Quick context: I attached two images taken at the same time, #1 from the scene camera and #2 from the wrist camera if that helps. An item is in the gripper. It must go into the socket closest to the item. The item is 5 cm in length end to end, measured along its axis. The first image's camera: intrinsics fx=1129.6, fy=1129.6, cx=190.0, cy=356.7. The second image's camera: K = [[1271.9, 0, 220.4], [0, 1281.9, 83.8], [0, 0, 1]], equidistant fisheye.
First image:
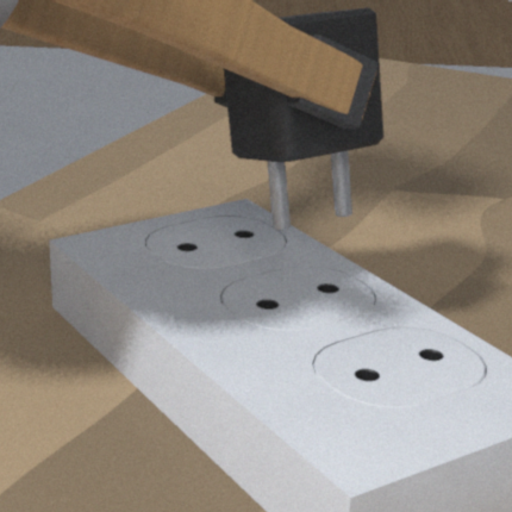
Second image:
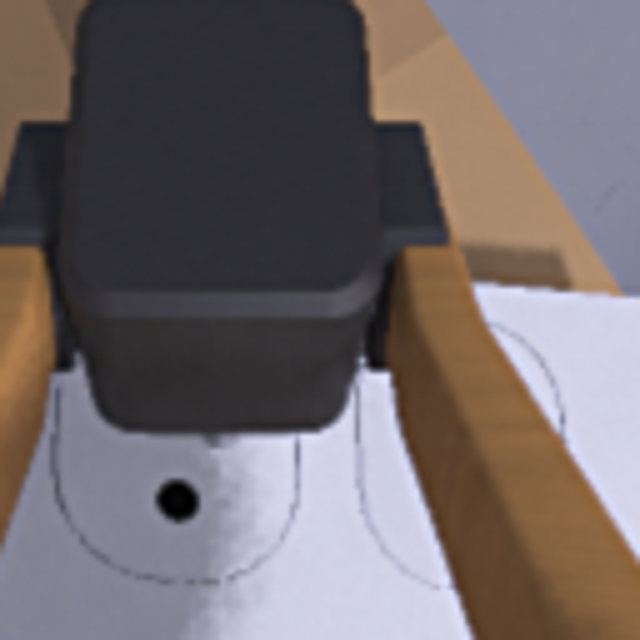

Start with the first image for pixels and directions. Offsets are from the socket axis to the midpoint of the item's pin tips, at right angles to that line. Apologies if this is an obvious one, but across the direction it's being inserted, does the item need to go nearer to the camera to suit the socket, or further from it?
nearer
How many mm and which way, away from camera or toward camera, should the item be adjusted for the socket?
1.5 mm toward the camera.
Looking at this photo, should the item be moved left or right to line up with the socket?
It should be moved left.
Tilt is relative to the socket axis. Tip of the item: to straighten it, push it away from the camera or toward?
Away
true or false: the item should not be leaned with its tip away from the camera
false
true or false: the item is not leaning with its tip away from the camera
true
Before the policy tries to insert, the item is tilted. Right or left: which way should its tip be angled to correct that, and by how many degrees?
Left, 9 degrees
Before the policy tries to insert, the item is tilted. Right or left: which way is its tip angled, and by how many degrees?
Right, 9 degrees
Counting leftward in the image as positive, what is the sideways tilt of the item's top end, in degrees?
9°
